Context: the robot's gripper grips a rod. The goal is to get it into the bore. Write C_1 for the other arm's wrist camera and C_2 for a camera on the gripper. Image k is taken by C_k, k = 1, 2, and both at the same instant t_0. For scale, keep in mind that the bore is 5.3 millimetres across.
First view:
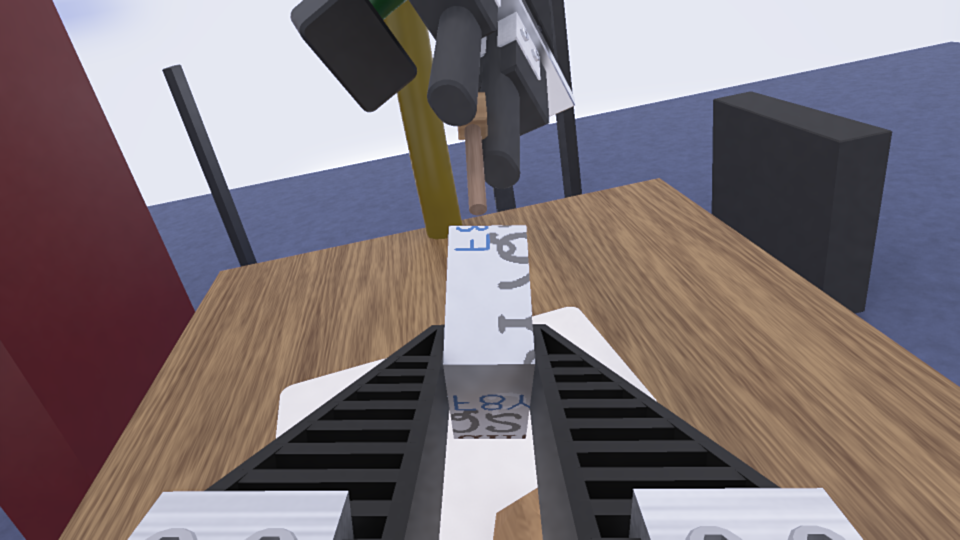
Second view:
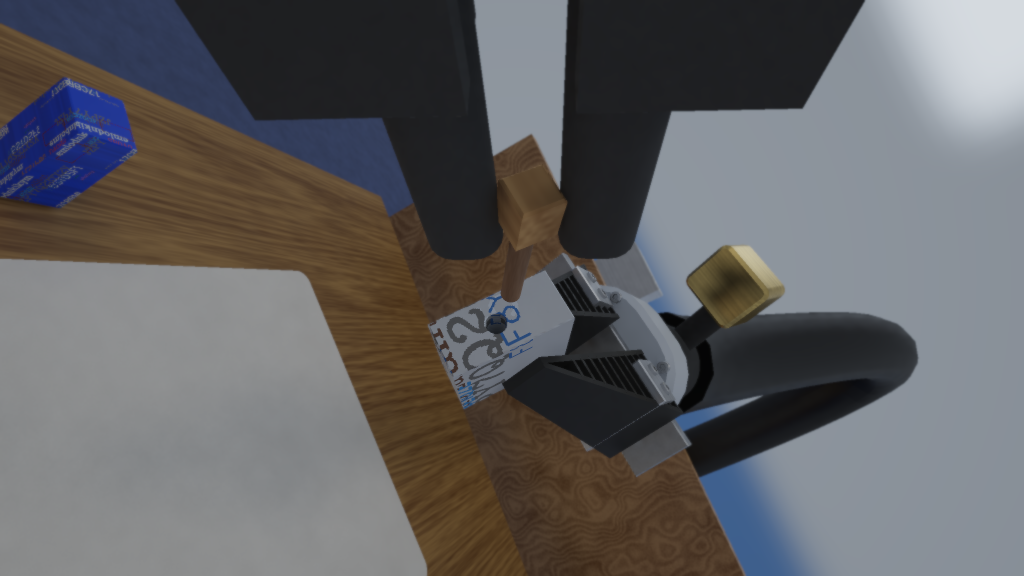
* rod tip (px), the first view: (478, 209)
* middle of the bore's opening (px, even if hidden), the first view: (488, 278)
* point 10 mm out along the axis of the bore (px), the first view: (487, 243)
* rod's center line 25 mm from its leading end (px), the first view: (472, 134)
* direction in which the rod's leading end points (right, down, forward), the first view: [0.06, 0.84, -0.54]
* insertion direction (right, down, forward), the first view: [0.00, 0.80, -0.61]
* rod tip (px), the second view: (510, 293)
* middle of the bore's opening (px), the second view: (496, 323)
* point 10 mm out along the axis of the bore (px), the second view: (495, 306)
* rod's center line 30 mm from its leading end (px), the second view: (527, 214)
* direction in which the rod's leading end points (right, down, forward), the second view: [-0.10, 0.44, 0.89]
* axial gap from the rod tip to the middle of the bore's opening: 18.1 mm
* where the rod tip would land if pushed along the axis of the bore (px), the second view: (510, 325)
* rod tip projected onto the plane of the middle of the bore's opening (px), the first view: (477, 271)
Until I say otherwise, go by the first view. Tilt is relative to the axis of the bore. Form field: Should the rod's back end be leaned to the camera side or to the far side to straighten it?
The back end should be leaned 4° to the far side.
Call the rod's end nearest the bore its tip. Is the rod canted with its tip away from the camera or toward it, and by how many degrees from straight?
Tip away from the camera, 4°
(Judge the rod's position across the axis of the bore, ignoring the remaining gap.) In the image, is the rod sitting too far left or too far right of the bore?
Left
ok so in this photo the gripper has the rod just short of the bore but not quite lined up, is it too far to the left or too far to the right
too far to the left
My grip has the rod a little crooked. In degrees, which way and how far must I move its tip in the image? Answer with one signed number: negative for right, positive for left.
3°
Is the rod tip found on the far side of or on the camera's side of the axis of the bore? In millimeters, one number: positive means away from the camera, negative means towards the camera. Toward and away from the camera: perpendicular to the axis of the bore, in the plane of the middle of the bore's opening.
-2.8
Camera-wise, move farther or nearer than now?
Farther
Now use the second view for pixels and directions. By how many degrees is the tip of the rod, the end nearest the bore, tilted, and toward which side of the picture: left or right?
5° to the left
